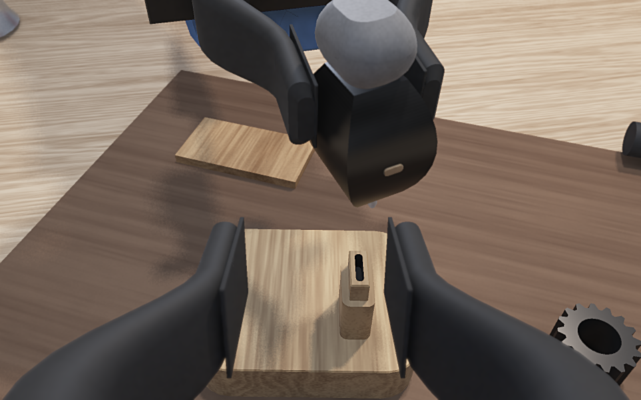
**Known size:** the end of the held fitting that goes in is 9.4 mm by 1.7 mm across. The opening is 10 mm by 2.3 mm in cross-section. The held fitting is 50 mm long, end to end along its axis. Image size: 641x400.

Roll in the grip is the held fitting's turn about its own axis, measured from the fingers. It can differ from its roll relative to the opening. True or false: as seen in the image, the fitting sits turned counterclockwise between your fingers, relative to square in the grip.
True
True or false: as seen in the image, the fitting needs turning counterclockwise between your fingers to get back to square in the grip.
False
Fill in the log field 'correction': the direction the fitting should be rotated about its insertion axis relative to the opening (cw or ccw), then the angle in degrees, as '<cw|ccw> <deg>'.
cw 23
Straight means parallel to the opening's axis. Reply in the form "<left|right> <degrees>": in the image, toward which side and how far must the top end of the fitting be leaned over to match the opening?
right 5
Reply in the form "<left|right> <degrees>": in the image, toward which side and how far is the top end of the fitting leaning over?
left 5
